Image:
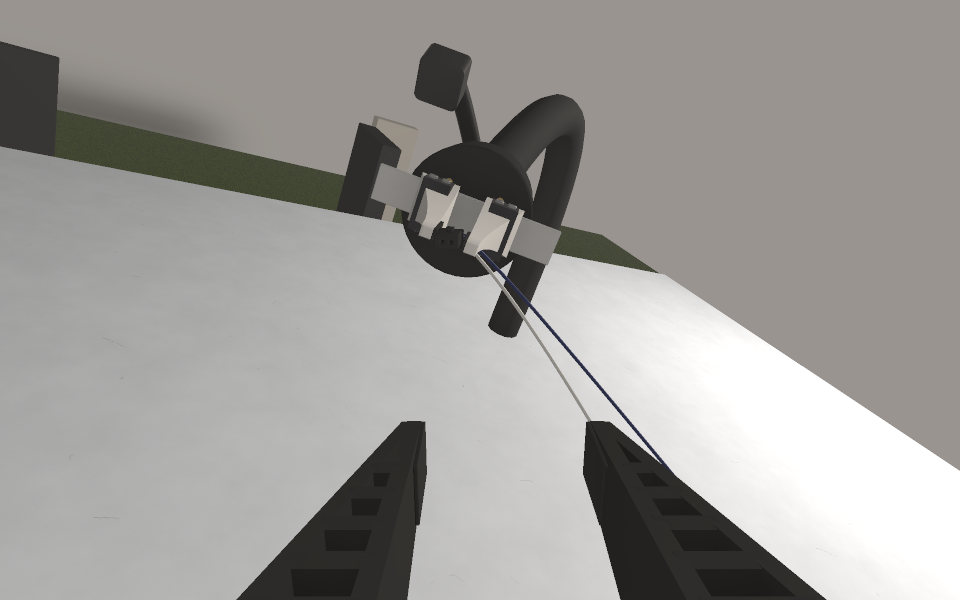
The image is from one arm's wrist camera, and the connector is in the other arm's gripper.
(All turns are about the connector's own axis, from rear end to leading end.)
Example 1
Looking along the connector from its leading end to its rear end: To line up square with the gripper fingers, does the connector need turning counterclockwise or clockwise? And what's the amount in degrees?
17.7° clockwise
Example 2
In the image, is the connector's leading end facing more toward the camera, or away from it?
Toward
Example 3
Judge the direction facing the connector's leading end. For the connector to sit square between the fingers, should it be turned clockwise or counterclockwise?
Clockwise
